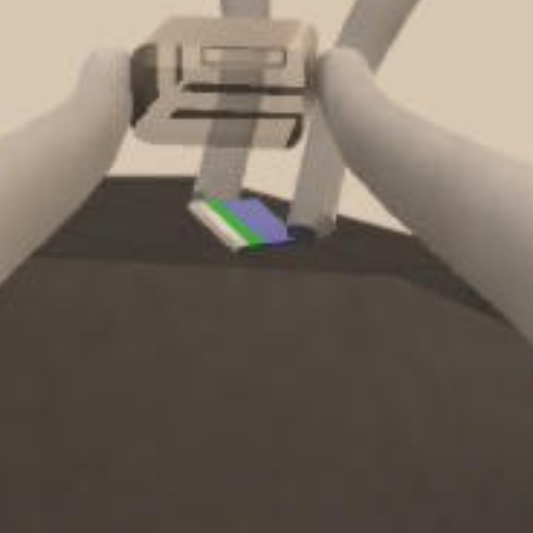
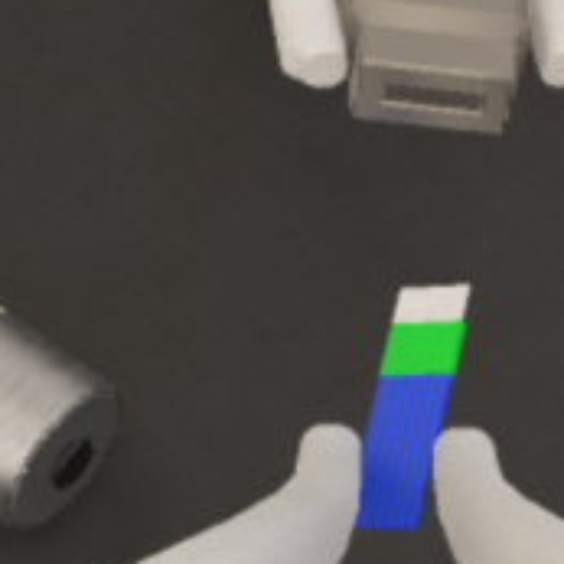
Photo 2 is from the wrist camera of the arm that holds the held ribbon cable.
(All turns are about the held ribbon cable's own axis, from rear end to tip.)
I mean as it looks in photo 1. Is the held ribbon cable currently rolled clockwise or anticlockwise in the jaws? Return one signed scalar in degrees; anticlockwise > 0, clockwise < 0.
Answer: -30.4
